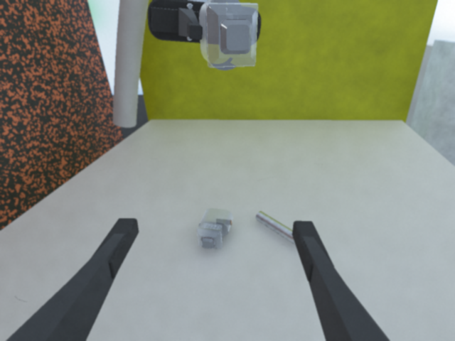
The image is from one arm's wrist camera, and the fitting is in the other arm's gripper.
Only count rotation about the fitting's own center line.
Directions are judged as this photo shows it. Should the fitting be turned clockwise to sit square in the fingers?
yes
